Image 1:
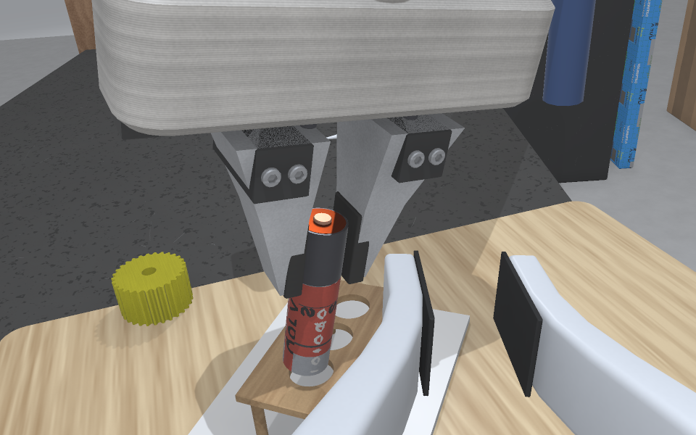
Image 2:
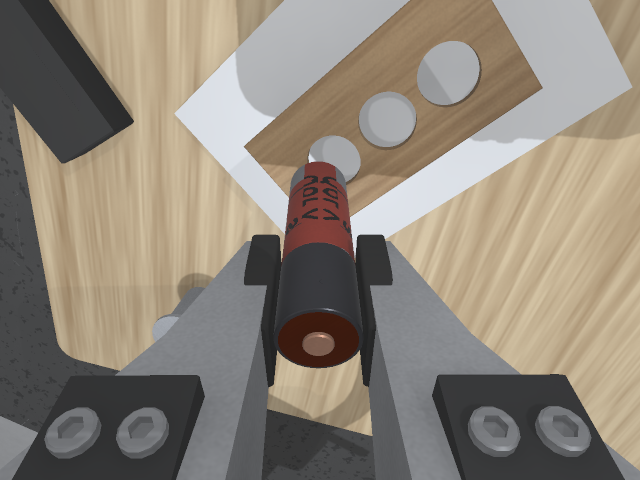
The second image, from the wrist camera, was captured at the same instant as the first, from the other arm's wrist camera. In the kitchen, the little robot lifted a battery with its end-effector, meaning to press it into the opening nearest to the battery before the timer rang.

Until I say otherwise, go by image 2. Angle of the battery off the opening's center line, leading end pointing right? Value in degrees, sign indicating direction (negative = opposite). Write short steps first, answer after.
Leading end at (318, 186)
50 mm back along its center line: (318, 290)
If it were straight, that would be at (284, 268)
The difference has a component of 39.9 px right
At about 4.38 px/mm, that's 39.9 / 4.38 = 9.1 mm
Its tail end leans asin(9.1 / 50) = 10° that way, so its leading end points left
Answer: -10

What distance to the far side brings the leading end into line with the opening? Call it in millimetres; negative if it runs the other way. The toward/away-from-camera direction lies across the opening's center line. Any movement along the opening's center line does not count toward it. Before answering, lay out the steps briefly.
Image 2: leading end at (318, 186), opening at (333, 162)
Image 1: leading end at (305, 359), opening at (311, 370)
Let g be the gap along the axis, d the offset away from image 2's camera, and s the offset to the right in image 2
s ≈ -1.8 mm
In image 2 it looks 9.0 mm out along the axis: 0.34 g + 0.94 d + 0.02 s = 9.0
In image 1 it looks 4.3 mm out along the axis: 0.74 g - 0.68 d + 0.01 s = 4.3
Solving: g = 11.0 mm, d = 5.6 mm
Answer: -5.6

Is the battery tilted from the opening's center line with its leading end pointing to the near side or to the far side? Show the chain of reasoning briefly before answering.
Leading end at (318, 186)
50 mm back along its center line: (318, 290)
If it were straight, that would be at (284, 268)
The difference has a component of 10.5 px to the far side
At about 3.55 px/mm, that's 10.5 / 3.55 = 3.0 mm
Its tail end leans asin(3.0 / 50) = 3° that way, so its leading end points to the near side
Answer: Near side
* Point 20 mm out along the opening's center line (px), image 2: (325, 183)
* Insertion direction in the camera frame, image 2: [0.15, -0.48, 0.86]
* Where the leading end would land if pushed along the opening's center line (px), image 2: (323, 174)
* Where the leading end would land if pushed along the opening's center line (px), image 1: (308, 380)

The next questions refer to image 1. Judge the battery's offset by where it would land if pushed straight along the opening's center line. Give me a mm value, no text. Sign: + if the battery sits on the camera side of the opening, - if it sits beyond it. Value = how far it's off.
5.6

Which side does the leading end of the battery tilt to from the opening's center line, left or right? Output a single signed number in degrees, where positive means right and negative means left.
-11

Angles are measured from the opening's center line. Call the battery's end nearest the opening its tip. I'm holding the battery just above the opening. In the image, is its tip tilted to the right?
No

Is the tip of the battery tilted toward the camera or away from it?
away

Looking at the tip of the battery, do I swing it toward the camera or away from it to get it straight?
Toward
